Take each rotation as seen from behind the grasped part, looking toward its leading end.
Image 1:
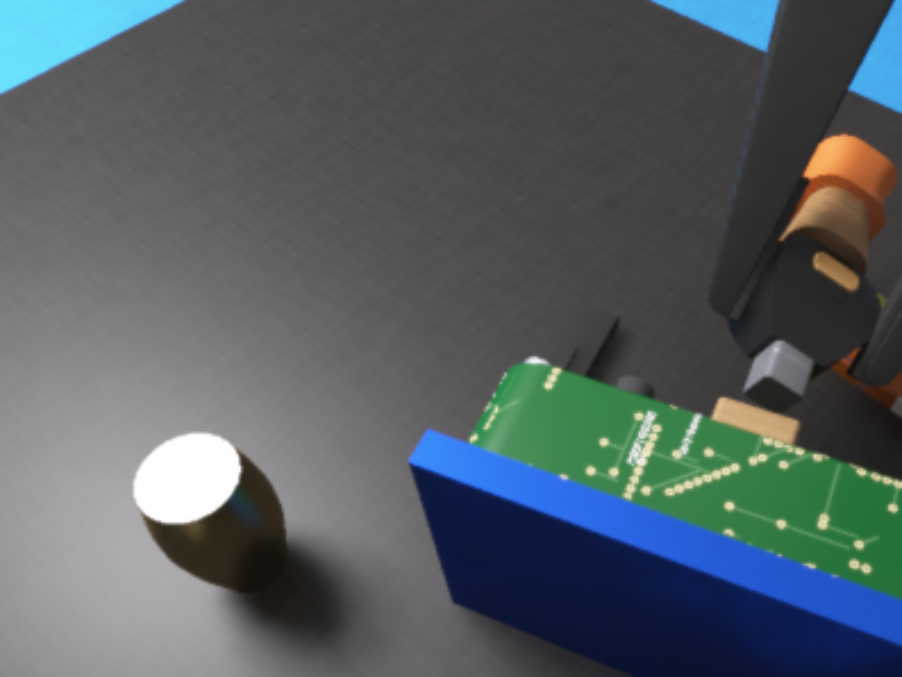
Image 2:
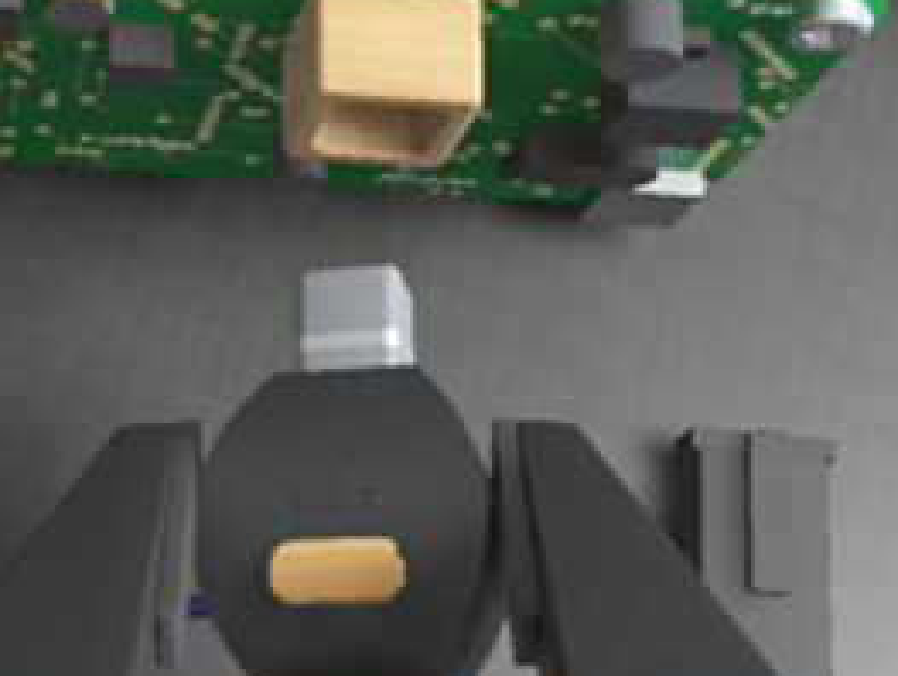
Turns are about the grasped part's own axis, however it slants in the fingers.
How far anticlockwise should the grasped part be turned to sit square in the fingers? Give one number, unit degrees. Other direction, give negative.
-10.6
